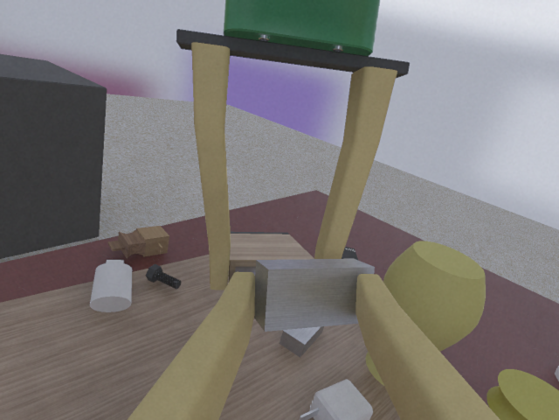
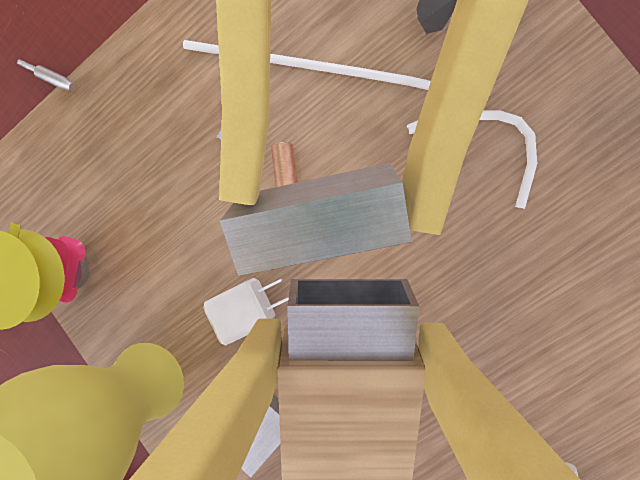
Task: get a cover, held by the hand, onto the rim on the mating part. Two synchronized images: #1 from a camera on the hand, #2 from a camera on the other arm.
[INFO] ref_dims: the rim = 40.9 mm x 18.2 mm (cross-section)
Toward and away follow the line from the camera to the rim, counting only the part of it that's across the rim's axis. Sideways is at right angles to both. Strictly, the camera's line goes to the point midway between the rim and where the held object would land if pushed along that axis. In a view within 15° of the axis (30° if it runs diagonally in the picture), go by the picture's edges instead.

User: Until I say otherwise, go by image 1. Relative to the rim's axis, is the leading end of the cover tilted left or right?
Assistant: Left
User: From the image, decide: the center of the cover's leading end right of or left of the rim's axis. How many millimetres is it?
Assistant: 13.5 mm right
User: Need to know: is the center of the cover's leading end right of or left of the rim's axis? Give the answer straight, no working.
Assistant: Right
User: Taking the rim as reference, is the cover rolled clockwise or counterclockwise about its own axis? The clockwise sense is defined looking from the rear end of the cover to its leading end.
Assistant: Clockwise
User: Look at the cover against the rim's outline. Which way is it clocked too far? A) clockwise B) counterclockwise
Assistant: A
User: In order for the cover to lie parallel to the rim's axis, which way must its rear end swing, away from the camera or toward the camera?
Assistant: Toward
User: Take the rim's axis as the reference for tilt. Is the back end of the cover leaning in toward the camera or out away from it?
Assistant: away
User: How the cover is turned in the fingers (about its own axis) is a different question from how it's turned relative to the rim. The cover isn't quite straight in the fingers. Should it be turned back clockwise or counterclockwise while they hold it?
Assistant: It should be turned back counterclockwise, 4 degrees.
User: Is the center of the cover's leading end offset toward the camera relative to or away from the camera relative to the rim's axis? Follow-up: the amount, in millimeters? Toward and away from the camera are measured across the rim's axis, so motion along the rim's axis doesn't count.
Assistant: 5.1 mm toward
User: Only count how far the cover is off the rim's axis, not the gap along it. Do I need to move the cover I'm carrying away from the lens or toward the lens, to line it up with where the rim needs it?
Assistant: I need to move it away from the lens.
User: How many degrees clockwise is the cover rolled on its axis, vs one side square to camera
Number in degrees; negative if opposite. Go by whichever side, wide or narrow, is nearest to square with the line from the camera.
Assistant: -33
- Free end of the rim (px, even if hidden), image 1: (276, 294)
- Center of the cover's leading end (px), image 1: (305, 285)
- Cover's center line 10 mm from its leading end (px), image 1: (315, 292)
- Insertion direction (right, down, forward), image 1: [-0.13, -0.08, 0.99]
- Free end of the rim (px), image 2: (351, 291)
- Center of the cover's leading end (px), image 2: (323, 242)
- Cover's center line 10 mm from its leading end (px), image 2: (316, 210)
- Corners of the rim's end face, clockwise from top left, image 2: (290, 278), (407, 279), (419, 306), (287, 306)
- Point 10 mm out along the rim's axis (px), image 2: (352, 264)
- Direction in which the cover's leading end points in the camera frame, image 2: [0.22, 0.91, 0.36]
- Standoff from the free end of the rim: 21.9 mm
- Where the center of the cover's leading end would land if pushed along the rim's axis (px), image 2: (323, 309)
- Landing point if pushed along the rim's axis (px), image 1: (296, 272)
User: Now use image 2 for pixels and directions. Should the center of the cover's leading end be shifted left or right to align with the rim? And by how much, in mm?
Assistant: 8.7 mm right
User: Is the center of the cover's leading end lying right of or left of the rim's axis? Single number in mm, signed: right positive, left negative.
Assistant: -8.7
